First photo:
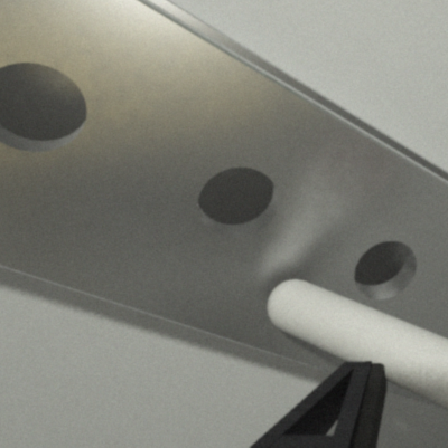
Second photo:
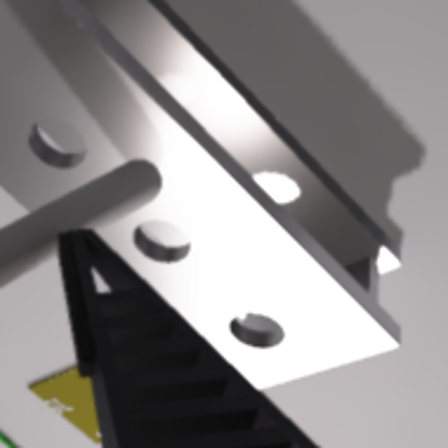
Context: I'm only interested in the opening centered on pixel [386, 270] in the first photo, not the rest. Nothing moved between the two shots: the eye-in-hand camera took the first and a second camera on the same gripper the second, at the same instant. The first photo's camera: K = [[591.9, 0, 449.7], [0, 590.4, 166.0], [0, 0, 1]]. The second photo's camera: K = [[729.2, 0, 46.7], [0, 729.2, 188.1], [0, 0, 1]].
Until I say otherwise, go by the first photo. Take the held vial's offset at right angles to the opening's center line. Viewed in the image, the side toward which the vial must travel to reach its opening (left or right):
Right
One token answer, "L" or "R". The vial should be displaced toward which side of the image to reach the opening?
R
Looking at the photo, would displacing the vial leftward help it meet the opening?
No
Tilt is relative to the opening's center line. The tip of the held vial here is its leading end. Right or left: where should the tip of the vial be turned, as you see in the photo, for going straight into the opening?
right
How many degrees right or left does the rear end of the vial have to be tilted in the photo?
31° left.
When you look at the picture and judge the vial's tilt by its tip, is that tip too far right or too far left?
The tip is too far left.
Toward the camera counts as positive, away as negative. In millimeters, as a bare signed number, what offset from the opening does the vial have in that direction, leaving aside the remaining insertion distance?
6.0
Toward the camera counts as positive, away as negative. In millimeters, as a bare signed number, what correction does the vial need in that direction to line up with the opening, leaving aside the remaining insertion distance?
-6.0
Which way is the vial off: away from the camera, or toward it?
toward
